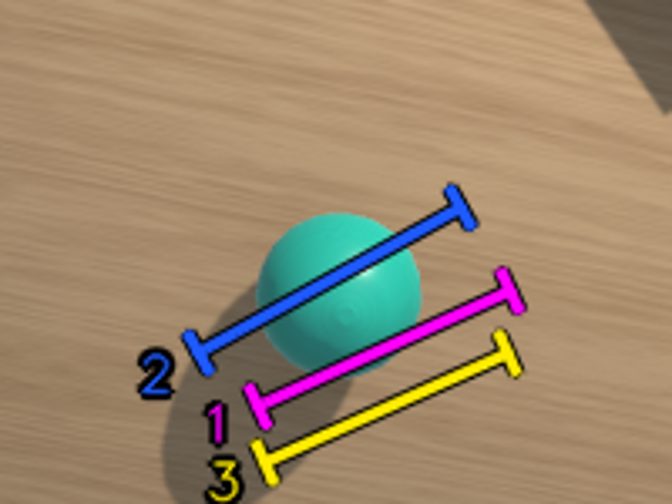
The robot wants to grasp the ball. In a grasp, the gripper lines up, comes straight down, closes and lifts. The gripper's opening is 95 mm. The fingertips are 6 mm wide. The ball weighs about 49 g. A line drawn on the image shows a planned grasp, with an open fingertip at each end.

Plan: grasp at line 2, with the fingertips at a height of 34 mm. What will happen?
It's held firmly, and lifts cleanly.
